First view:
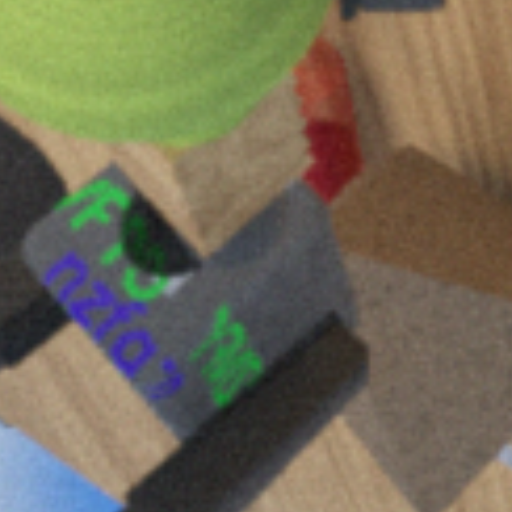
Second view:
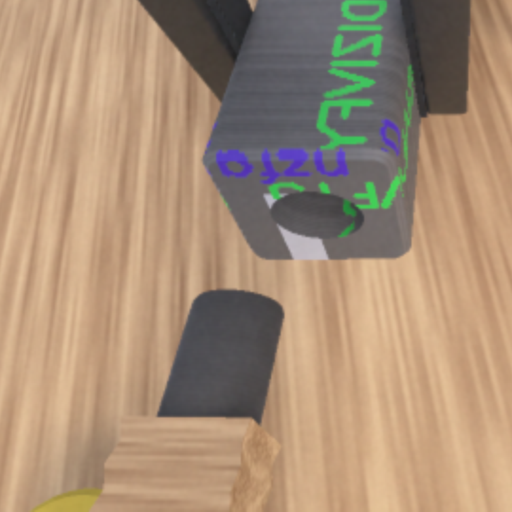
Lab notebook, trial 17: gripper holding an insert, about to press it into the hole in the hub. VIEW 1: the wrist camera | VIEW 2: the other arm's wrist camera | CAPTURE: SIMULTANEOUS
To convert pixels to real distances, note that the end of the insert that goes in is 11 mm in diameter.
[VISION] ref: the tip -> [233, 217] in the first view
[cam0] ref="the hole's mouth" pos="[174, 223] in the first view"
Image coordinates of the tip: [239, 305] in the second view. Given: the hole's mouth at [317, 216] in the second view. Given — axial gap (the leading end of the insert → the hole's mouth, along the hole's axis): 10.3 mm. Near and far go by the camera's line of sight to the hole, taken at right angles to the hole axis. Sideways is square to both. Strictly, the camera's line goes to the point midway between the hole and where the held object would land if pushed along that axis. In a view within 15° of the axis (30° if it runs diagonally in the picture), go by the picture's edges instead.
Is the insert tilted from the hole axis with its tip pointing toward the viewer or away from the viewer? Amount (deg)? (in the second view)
2° toward

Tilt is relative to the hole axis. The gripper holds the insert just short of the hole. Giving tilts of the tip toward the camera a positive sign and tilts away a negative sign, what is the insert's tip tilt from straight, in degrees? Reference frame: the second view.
+2°

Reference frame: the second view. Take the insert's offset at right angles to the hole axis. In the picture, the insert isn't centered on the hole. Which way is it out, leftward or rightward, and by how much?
Leftward, 7.0 mm

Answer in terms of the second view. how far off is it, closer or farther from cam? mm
farther, 6.0 mm

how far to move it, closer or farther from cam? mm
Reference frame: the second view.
closer, 6.0 mm
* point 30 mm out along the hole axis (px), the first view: [106, 101]
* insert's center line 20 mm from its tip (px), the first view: [204, 132]
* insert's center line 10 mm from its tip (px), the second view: [216, 394]
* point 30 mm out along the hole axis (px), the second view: [266, 486]
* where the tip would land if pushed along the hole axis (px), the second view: [259, 230]
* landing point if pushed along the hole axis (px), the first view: [250, 253]

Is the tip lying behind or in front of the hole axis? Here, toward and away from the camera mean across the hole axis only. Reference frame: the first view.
in front

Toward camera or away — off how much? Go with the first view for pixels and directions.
7.3 mm toward the camera.

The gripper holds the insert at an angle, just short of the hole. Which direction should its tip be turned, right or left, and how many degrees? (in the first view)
Right, 2 degrees

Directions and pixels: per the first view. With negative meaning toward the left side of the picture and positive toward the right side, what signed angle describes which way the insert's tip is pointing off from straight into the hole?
-2°
